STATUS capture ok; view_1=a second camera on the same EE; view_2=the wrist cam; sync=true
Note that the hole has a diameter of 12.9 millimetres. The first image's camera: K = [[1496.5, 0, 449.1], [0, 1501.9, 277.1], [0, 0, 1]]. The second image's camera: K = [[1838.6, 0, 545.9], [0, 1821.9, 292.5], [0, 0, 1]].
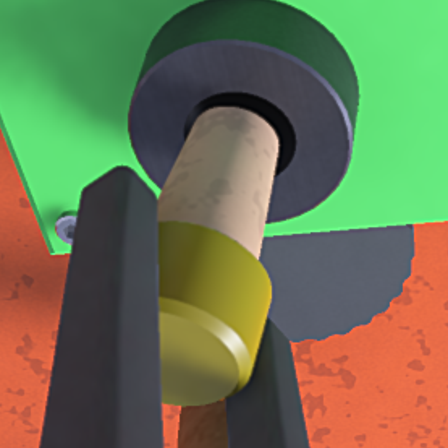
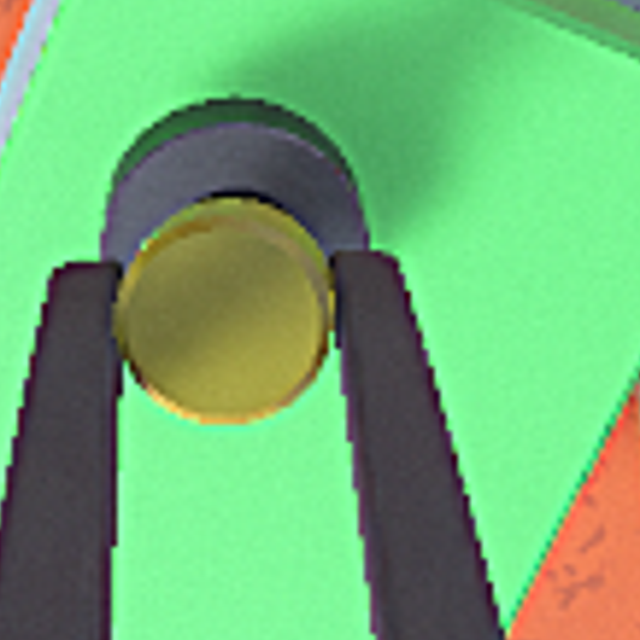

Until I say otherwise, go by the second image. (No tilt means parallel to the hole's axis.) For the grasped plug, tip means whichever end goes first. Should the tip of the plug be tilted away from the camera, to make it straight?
No

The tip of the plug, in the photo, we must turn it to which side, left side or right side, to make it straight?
left

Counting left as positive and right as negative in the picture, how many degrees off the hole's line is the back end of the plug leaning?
4°

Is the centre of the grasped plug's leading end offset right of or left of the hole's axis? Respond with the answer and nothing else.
right

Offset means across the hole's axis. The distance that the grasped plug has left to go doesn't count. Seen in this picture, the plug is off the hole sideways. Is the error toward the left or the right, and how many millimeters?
Toward the right, 0.7 mm

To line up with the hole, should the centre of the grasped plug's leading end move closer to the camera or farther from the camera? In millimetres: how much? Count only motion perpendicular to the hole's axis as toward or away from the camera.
closer, 0.1 mm

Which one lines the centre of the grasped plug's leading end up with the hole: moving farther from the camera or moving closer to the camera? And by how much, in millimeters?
closer, 0.1 mm
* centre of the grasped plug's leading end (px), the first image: [235, 139]
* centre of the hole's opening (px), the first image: [240, 138]
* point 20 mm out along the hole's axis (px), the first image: [214, 251]
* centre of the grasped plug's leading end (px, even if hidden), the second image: [244, 256]
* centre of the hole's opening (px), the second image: [236, 251]
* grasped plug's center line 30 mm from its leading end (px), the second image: [225, 320]
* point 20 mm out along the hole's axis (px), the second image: [240, 327]
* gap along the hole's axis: 1.0 mm
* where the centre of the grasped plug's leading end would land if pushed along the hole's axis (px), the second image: [244, 252]
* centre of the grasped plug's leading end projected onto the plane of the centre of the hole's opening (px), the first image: [237, 133]
